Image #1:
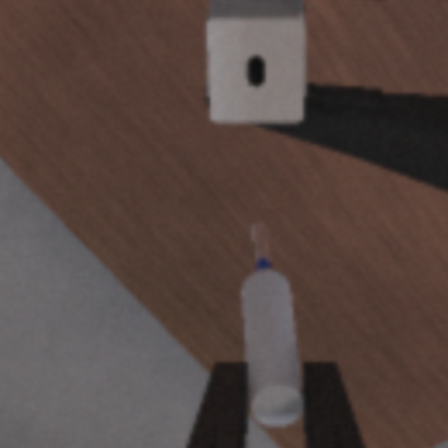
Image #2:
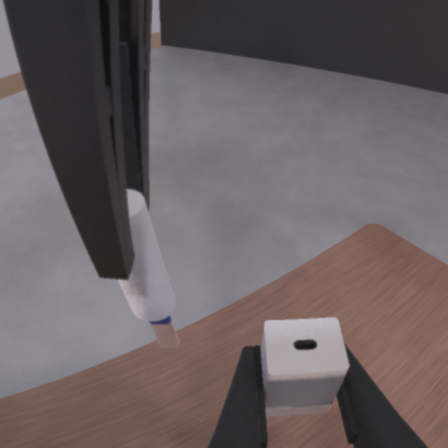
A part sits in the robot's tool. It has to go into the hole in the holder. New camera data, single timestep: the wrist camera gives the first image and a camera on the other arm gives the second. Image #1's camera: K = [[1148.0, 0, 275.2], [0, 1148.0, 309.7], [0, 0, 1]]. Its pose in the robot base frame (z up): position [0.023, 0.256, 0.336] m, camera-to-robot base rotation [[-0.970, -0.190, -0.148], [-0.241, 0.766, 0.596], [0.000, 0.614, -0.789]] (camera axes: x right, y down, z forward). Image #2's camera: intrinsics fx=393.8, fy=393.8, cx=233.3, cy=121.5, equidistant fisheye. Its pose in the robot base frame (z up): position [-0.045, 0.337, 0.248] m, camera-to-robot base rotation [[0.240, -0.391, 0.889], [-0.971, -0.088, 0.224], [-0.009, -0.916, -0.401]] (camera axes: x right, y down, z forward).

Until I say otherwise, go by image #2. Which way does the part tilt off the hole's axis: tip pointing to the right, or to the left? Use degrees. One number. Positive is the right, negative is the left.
6

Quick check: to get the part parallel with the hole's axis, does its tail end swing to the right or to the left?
right

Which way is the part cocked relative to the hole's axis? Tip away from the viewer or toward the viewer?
away

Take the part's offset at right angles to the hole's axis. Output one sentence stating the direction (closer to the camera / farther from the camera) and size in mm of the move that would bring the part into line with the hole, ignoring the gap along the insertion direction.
Move it 1.4 mm farther from the camera.

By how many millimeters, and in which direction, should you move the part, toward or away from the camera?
1.4 mm away from the camera

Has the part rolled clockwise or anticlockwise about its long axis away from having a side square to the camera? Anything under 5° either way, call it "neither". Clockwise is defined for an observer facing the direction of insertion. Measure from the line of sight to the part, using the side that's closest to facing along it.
clockwise
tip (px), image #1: (259, 231)
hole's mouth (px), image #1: (256, 71)
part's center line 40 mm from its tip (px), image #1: (277, 404)
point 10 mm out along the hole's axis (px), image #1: (255, 100)
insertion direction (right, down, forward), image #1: [0.00, -0.60, 0.80]
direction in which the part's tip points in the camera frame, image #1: [-0.07, -0.68, 0.73]
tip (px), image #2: (170, 344)
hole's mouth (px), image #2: (305, 344)
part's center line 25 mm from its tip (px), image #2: (140, 272)
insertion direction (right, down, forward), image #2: [-0.01, 0.92, 0.40]
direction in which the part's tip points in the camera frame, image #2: [0.09, 0.88, 0.47]
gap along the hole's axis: 0.4 mm
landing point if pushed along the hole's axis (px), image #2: (170, 345)
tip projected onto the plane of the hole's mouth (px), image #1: (259, 229)

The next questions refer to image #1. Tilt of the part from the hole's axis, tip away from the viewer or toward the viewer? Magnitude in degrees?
toward, 6°

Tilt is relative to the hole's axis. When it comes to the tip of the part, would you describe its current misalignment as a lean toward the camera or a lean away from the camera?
Toward
